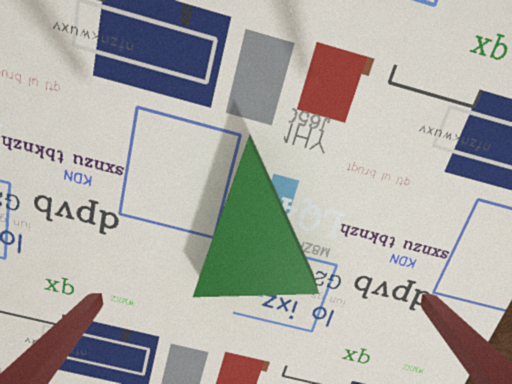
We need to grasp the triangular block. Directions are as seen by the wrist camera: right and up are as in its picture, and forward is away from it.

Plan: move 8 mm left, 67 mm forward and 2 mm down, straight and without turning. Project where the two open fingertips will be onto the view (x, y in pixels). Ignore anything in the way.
(142, 263) and (344, 263)

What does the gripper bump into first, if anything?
Nothing
